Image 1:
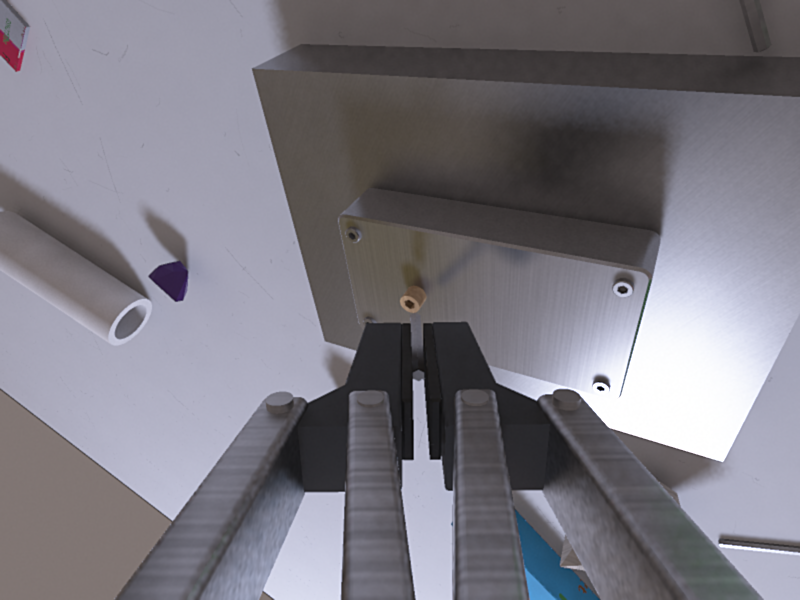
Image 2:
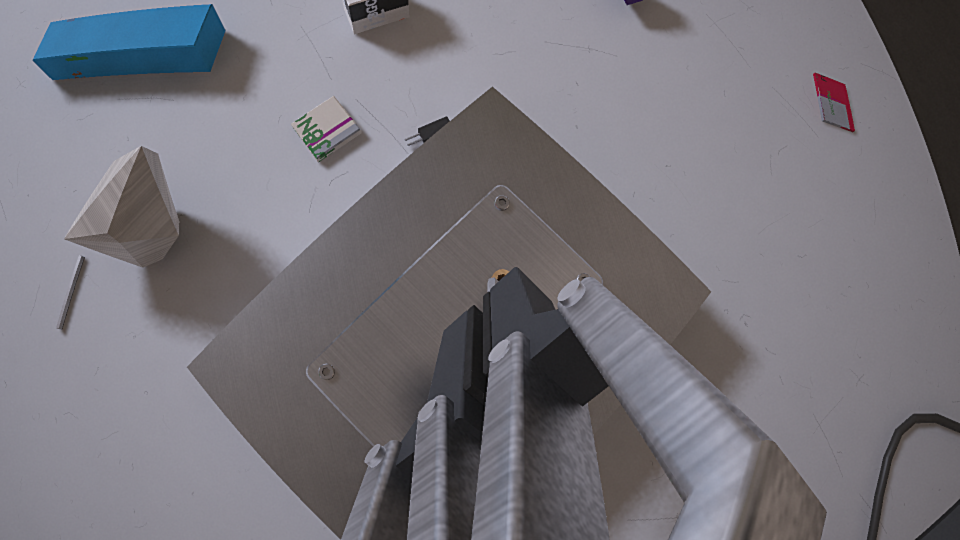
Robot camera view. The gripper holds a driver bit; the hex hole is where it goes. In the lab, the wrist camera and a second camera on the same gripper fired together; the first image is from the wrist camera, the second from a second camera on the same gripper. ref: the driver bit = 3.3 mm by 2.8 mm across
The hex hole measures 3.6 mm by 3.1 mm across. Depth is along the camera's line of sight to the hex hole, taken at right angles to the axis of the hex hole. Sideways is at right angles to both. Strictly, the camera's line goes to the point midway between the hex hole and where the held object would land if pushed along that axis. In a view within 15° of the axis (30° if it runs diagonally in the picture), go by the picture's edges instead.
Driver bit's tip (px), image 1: (415, 317)
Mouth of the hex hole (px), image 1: (409, 304)
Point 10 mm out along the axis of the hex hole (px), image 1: (393, 326)
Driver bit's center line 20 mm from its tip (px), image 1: (416, 348)
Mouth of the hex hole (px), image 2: (502, 279)
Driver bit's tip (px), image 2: (493, 282)
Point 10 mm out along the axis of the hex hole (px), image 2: (507, 271)
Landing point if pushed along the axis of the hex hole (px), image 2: (491, 284)
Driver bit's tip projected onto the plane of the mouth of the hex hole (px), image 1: (420, 310)

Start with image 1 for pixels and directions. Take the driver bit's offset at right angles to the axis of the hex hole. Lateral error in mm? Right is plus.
3.5 mm

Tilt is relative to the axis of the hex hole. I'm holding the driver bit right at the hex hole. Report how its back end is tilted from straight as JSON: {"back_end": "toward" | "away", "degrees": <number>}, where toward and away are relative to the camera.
{"back_end": "toward", "degrees": 32}

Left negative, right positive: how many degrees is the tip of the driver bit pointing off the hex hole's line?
-13°

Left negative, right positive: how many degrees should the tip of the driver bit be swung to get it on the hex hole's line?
13°

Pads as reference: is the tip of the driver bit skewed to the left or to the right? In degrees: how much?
0°

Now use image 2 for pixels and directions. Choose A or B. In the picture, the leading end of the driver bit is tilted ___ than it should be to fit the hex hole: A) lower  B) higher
B

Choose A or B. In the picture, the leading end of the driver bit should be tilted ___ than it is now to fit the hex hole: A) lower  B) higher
A
